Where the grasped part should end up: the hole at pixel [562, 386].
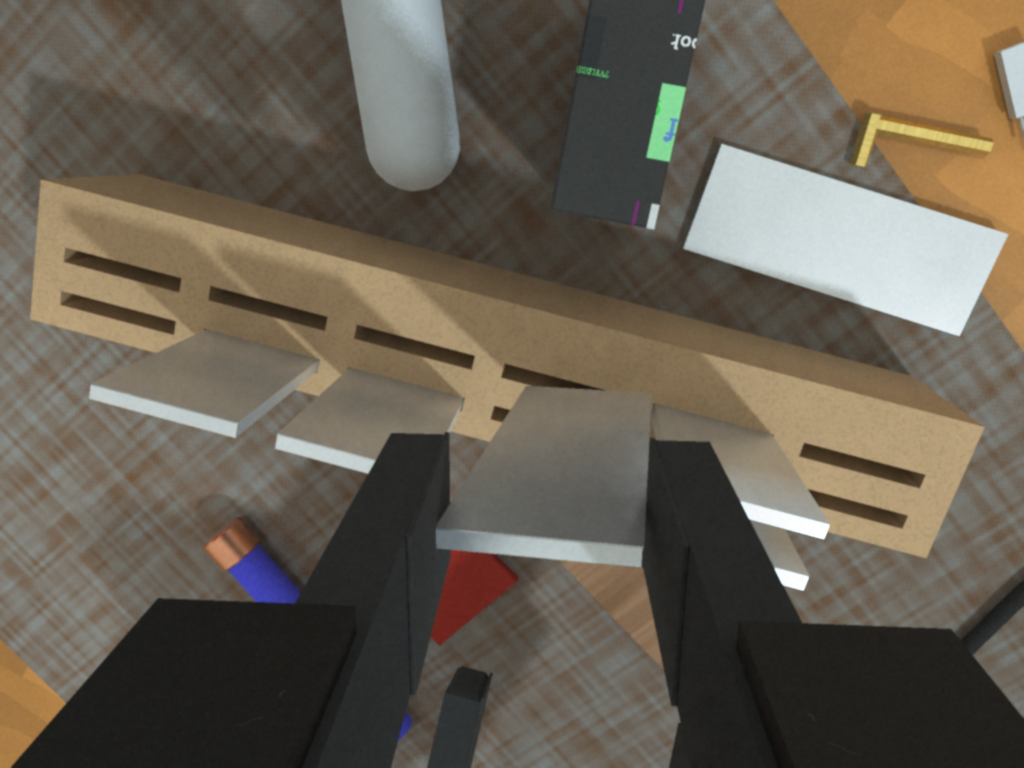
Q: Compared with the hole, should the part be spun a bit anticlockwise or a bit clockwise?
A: clockwise
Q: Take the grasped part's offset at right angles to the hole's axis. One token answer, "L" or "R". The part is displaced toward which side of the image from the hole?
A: R
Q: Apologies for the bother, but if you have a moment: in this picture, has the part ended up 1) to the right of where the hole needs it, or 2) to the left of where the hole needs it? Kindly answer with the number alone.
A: 1
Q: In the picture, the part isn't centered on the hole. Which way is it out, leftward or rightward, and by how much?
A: Rightward, 6.0 mm
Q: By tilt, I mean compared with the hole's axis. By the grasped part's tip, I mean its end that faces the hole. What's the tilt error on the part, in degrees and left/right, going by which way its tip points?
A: 5.1° right
